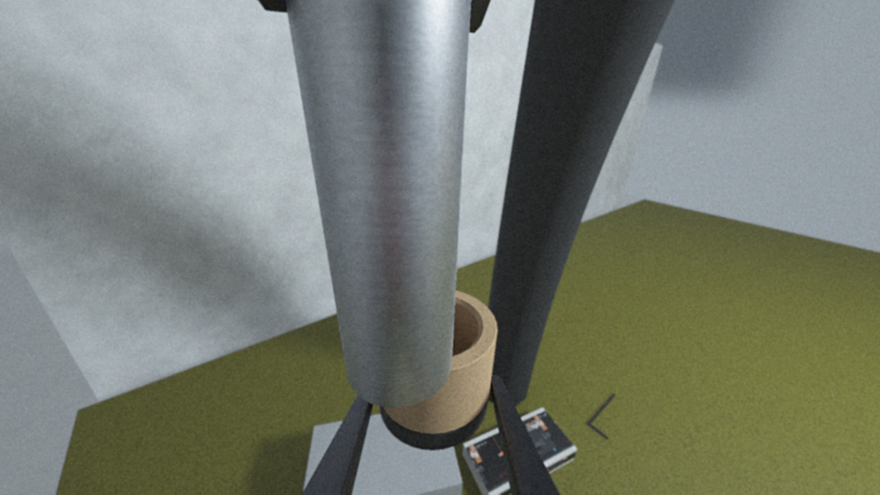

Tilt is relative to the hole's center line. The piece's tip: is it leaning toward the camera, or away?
away
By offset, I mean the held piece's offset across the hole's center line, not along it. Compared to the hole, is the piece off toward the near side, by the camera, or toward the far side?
Toward the near side, 19.7 mm.
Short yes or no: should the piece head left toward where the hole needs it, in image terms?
No
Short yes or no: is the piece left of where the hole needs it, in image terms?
Yes
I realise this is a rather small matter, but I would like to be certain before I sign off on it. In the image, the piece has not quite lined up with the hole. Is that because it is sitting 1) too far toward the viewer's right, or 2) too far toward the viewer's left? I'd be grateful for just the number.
2
